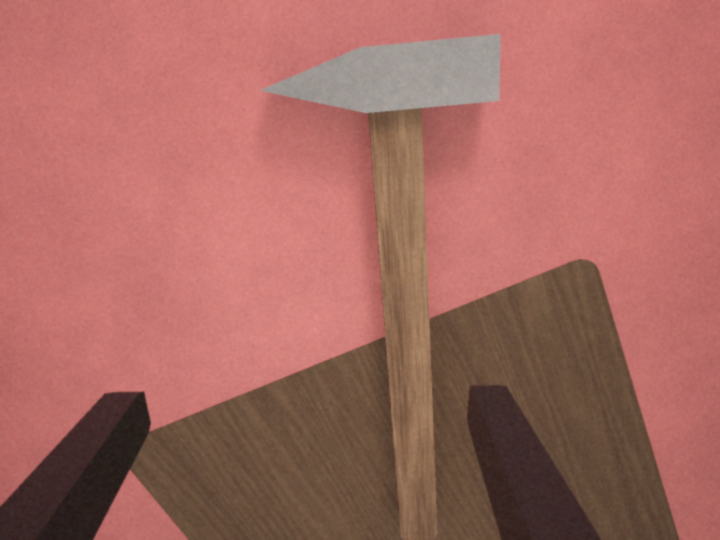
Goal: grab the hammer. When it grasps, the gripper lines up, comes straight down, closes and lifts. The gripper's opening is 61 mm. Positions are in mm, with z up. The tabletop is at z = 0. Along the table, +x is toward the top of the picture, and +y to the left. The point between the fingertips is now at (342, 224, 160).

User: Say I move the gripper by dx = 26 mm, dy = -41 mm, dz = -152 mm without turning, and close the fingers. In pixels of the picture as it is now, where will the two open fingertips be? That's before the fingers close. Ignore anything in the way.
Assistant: (357, 145) and (492, 142)

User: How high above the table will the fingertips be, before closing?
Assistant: 8 mm

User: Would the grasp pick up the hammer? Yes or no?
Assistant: Yes
